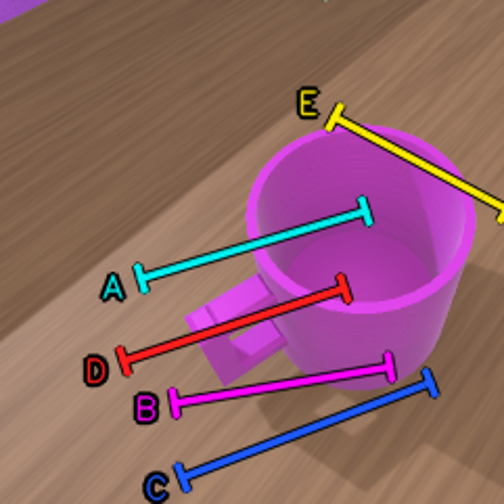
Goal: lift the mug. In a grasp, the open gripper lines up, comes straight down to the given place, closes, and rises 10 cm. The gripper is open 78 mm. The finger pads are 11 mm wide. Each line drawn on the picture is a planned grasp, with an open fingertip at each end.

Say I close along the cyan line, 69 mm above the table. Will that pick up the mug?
Yes
